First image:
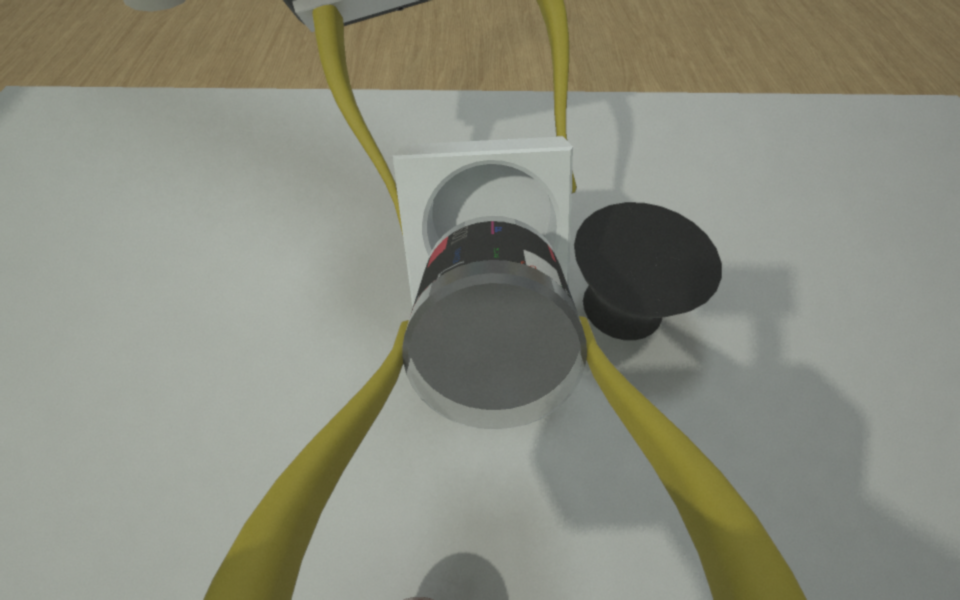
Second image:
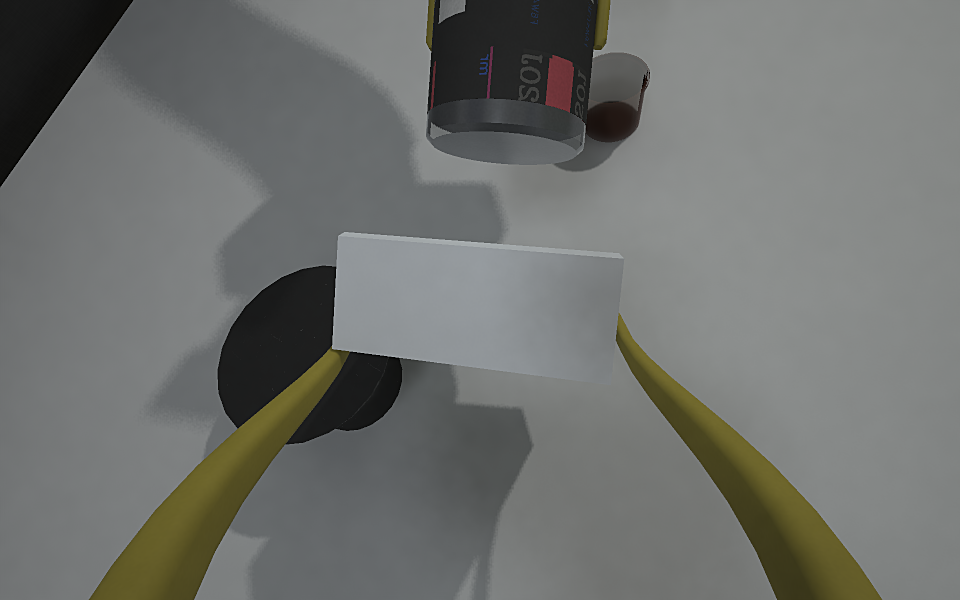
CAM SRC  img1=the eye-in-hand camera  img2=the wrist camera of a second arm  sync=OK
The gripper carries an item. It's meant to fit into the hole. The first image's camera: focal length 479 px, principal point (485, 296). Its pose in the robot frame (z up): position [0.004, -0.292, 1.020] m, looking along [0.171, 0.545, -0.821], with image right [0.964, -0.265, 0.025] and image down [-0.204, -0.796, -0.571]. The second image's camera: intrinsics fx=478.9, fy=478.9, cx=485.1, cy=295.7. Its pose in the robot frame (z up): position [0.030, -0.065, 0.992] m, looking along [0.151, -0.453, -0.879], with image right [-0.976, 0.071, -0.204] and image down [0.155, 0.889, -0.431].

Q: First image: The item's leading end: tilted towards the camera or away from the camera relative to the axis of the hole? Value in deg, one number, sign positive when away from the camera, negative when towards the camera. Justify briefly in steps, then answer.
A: If it were straight, the item would be seen about 24° from end-on
It's seen about 24° from end-on
Its rear end leans 24 - 24 = 0°
Final answer: 0
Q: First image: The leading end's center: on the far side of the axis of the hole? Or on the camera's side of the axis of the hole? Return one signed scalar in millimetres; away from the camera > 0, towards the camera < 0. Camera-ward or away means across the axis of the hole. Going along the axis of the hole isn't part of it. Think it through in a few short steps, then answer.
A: The first image: leading end at (492, 280), hole at (491, 231)
The second image: leading end at (503, 150), hole at (490, 245)
Let g be the gap along the axis, d the offset away from the first image's camera, and s the offset to the right in the first image
s ≈ -0.1 mm
In the first image it looks 19.1 mm out along the axis: 0.31 g + 0.95 d = 19.1
In the second image it looks 32.7 mm out along the axis: 1.0 g - 0.01 d = 32.7
Solving: g = 32.8 mm, d = 9.4 mm
Final answer: 9.4
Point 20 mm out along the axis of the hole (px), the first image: (492, 246)
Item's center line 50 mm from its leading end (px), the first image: (494, 346)
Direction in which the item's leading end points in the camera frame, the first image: [0.00, -0.43, 0.90]
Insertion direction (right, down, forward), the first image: [0.00, -0.43, 0.90]
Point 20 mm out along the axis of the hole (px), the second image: (494, 184)
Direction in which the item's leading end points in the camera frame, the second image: [-0.08, 0.99, 0.09]
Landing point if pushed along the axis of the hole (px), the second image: (495, 246)
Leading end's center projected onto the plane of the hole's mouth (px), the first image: (492, 251)
